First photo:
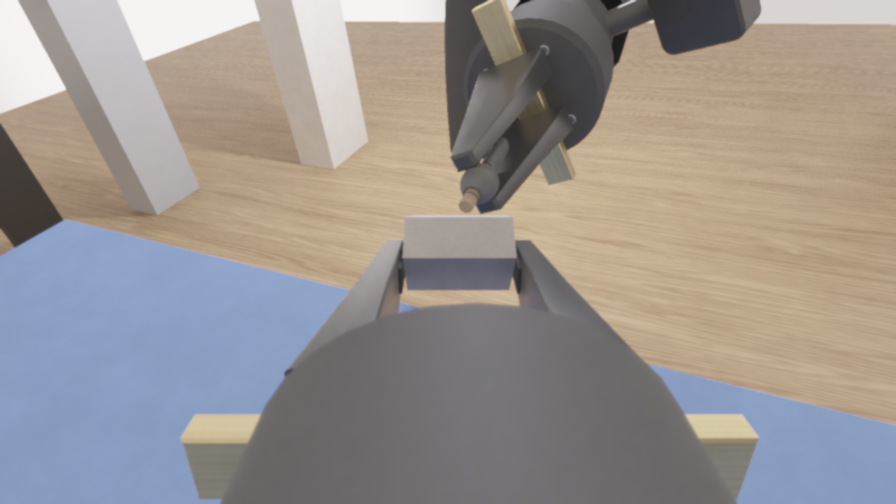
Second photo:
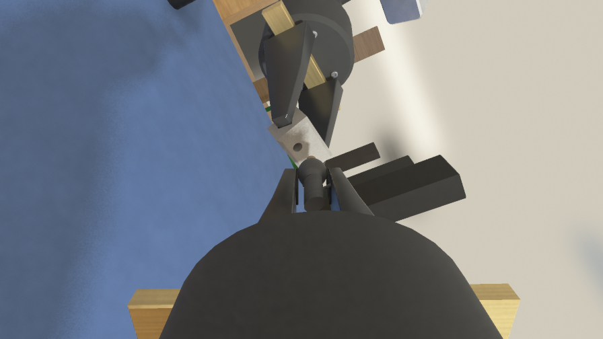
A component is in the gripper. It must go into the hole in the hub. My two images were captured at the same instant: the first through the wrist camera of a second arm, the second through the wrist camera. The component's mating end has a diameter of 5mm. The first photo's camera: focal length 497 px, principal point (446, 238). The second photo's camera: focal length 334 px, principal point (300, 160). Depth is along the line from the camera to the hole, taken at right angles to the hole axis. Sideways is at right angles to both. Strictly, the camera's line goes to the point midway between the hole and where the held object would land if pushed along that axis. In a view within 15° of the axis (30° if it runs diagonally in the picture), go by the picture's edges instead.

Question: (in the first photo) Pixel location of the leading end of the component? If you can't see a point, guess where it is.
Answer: (465, 207)

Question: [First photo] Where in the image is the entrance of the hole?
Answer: (474, 236)

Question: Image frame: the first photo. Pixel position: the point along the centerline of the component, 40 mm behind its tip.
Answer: (499, 150)

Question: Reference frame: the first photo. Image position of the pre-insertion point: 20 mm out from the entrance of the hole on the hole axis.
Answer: (473, 188)

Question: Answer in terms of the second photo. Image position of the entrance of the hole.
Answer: (297, 147)

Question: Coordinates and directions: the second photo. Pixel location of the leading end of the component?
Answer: (311, 160)

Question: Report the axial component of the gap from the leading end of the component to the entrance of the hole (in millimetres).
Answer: 11 mm

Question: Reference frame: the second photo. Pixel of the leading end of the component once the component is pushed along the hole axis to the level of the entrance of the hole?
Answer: (301, 149)

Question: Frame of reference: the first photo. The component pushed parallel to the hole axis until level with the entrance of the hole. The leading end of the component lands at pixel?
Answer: (466, 235)

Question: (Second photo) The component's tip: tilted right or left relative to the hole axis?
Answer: Right

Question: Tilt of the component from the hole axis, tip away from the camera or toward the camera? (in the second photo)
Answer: Away

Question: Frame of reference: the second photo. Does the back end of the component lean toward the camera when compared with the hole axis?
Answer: Yes

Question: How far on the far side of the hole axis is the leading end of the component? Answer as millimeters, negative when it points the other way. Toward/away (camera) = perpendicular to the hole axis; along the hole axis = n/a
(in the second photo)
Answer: +3

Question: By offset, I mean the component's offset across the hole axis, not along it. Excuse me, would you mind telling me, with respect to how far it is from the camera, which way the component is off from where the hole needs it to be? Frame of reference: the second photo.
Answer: Too far from the camera

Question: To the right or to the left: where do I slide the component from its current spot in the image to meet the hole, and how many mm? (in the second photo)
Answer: To the left, 1 mm
